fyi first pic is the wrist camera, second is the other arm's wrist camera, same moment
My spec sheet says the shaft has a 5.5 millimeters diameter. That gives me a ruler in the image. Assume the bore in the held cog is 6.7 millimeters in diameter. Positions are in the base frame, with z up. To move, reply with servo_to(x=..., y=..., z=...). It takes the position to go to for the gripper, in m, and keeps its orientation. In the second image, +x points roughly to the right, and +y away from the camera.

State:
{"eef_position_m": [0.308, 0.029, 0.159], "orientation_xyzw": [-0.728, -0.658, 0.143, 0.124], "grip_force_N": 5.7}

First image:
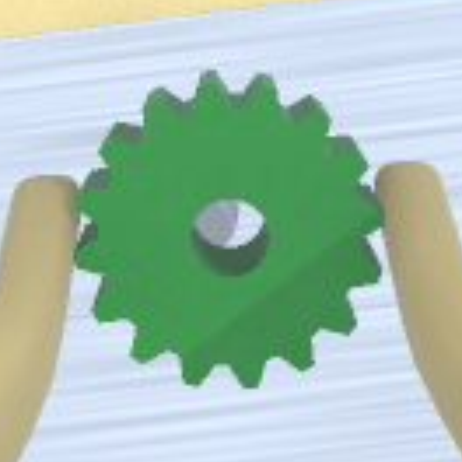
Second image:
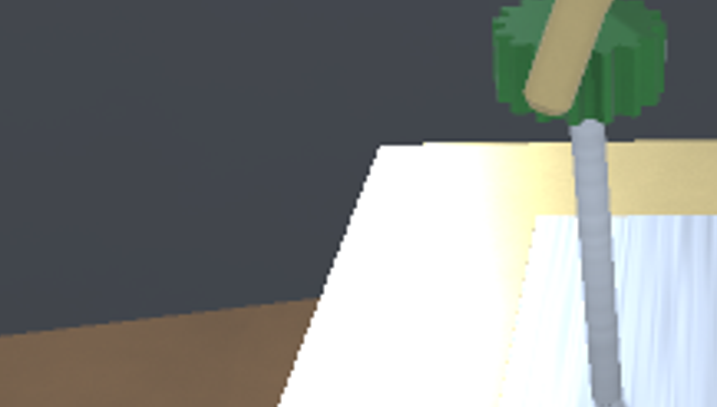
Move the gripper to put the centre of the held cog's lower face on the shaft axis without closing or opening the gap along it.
servo_to(x=0.309, y=0.027, z=0.159)
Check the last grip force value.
5.7 N
